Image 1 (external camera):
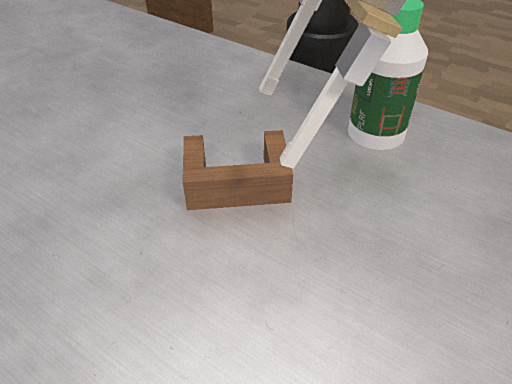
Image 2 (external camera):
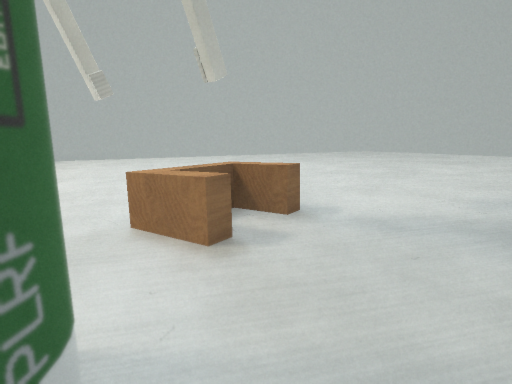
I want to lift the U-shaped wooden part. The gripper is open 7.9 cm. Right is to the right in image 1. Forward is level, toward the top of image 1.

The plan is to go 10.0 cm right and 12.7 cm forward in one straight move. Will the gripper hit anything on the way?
Yes
